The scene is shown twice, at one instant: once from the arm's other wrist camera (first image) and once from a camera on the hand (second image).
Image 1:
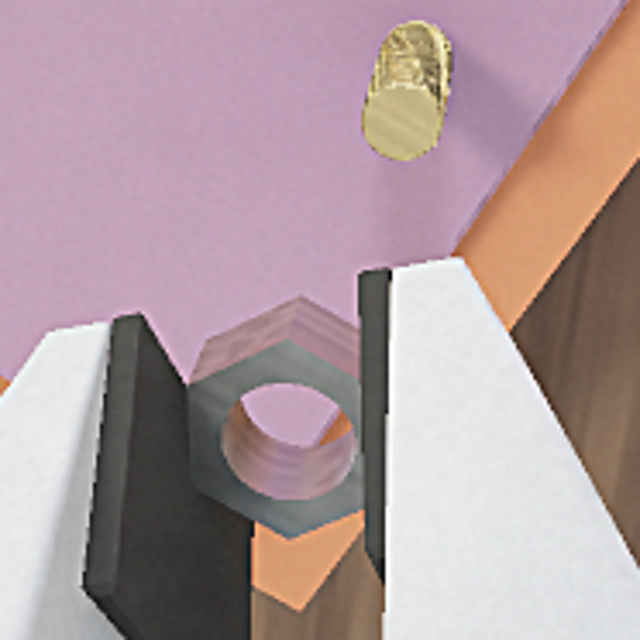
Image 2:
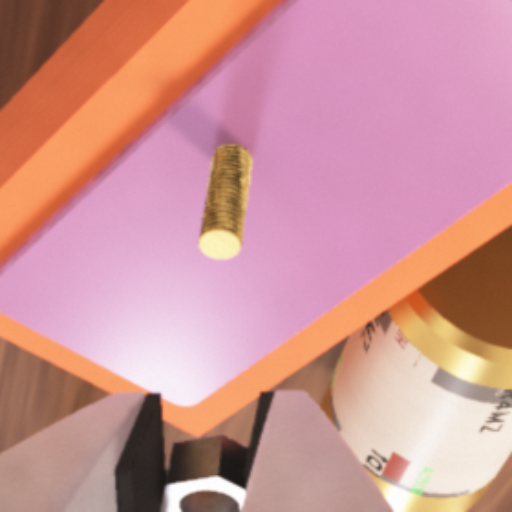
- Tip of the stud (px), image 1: [401, 123]
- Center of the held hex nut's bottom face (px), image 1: [302, 391]
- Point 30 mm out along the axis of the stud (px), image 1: [361, 302]
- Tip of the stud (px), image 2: [219, 245]
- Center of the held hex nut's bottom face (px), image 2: [214, 461]
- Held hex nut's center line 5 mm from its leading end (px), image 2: [209, 505]
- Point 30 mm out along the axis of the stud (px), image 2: [190, 443]
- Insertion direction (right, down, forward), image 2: [0.01, -0.60, 0.80]
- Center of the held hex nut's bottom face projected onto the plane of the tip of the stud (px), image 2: [243, 231]
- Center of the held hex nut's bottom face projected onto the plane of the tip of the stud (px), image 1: [363, 166]
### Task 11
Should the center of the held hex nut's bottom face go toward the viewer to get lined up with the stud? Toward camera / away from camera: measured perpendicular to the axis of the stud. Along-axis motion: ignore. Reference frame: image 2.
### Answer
No
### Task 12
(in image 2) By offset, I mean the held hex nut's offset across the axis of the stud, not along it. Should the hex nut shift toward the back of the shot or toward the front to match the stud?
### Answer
Toward the back
